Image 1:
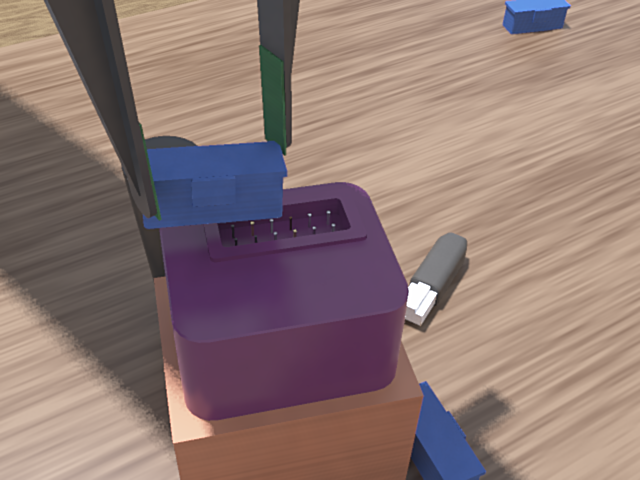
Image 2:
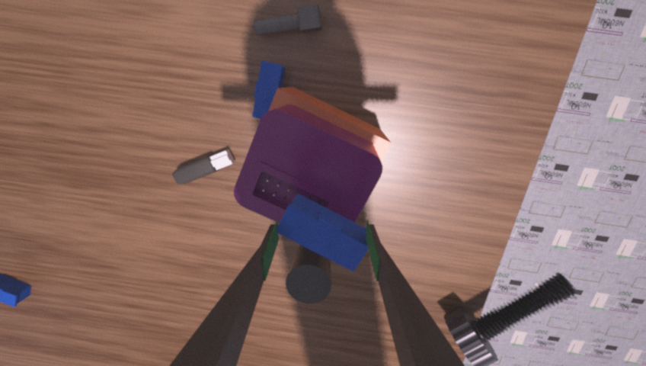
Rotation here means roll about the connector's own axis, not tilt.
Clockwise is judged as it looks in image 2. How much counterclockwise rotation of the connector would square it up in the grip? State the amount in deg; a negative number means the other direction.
27.1
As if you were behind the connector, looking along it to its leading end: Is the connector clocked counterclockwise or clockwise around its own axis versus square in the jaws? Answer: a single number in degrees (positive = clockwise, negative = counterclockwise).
27.1
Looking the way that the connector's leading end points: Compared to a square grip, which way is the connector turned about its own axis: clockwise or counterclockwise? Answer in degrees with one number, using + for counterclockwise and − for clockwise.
-27.1
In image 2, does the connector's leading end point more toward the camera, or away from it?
away
